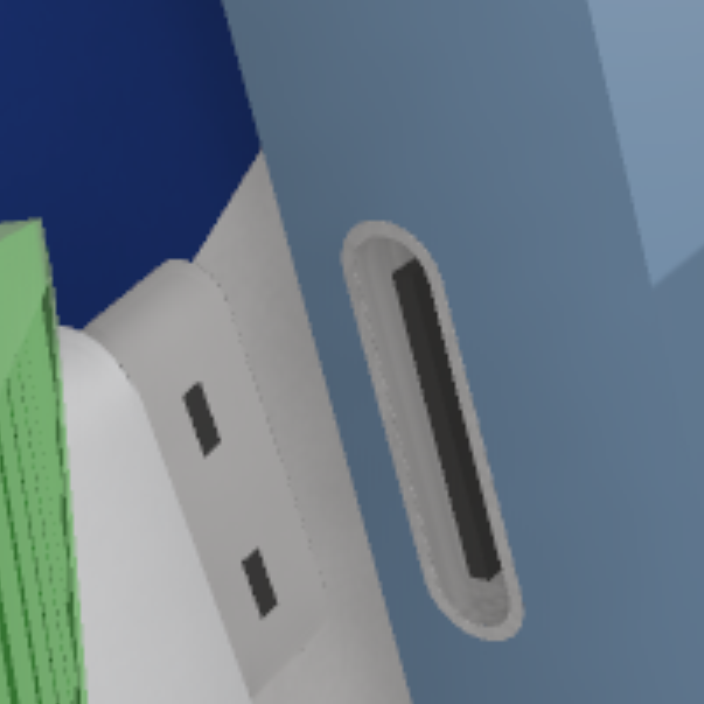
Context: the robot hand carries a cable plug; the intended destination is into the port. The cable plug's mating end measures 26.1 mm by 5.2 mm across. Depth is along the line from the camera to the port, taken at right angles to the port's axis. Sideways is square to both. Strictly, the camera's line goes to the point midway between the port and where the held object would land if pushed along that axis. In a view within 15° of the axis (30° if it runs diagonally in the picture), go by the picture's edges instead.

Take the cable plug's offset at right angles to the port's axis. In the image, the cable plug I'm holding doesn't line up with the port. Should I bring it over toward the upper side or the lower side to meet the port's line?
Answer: lower

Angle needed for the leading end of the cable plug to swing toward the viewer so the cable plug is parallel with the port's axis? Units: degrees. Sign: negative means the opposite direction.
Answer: -4

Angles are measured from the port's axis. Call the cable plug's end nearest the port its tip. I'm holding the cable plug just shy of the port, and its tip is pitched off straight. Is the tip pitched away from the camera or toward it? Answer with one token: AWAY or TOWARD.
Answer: TOWARD

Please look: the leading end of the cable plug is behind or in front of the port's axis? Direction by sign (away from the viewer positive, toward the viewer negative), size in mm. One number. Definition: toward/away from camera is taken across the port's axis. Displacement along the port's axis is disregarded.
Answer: 0.3

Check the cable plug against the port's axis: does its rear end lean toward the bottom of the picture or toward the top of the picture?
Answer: Down

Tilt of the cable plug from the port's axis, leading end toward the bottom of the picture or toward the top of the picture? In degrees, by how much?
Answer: 6° up

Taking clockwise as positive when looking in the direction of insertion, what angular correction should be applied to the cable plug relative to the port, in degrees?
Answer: -4°

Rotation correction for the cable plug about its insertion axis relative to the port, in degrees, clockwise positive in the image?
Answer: -4
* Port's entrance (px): (433, 435)
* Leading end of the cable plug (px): (249, 446)
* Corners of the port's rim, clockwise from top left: (346, 235), (419, 241), (518, 631), (445, 615)
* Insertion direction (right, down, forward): [0.67, -0.38, 0.64]
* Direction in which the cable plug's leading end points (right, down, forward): [0.64, -0.49, 0.60]

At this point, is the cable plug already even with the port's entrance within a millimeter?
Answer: No
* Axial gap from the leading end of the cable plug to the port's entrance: 11.5 mm
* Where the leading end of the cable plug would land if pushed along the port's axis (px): (373, 359)
